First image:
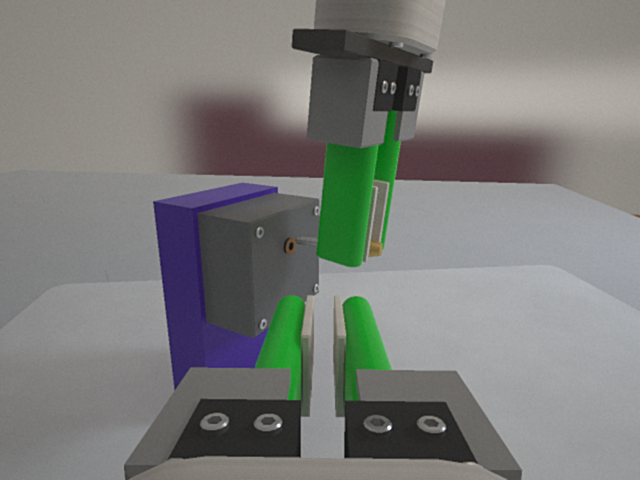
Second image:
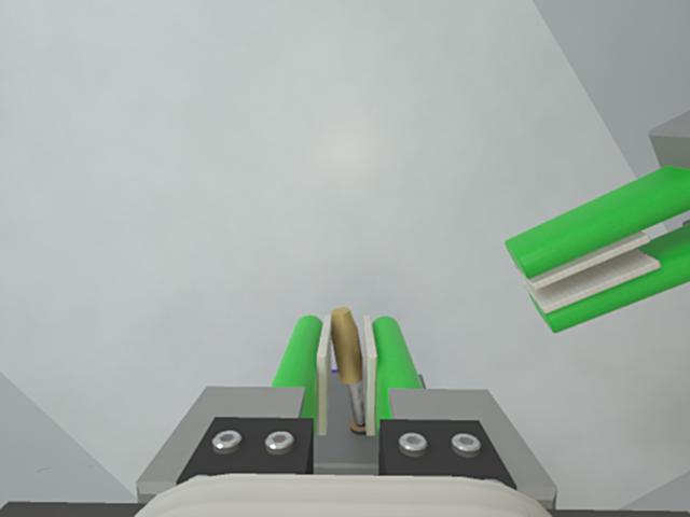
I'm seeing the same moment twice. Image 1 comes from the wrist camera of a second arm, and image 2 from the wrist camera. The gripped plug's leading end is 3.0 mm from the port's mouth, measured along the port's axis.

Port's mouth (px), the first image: (291, 246)
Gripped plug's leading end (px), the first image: (296, 239)
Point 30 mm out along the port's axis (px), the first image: (345, 257)
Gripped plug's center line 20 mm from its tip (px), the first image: (335, 244)
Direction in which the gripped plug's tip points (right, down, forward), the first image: [-0.93, -0.10, 0.35]
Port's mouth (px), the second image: (361, 423)
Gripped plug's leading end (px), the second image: (360, 422)
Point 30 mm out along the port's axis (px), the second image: (362, 345)
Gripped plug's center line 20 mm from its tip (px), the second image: (351, 371)
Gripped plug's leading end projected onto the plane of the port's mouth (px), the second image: (359, 430)
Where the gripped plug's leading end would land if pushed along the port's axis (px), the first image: (291, 238)
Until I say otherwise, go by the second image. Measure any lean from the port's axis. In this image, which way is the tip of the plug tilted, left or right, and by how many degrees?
Right, 9 degrees
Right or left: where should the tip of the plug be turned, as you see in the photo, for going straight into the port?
left
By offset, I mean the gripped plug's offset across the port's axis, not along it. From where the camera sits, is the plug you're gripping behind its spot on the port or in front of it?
In front
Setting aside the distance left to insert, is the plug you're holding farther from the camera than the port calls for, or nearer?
Nearer
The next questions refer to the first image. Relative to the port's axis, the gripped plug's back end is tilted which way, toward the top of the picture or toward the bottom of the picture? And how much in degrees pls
4° up
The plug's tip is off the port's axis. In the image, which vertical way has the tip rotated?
Down
